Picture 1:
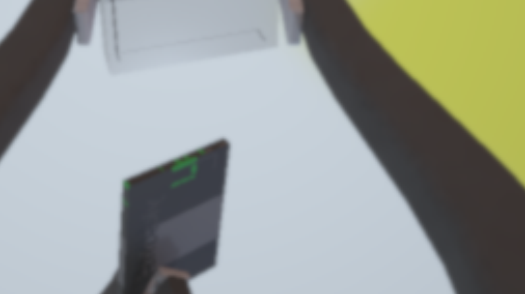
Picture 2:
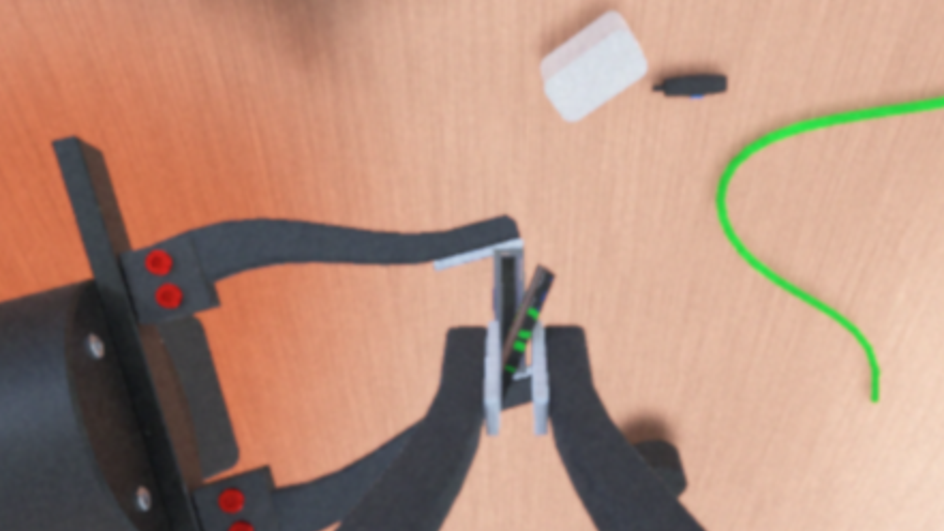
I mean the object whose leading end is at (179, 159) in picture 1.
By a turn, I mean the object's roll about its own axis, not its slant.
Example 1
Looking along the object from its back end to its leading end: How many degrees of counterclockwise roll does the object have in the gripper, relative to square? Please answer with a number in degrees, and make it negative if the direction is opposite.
-22.8
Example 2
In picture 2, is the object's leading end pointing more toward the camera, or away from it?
Away
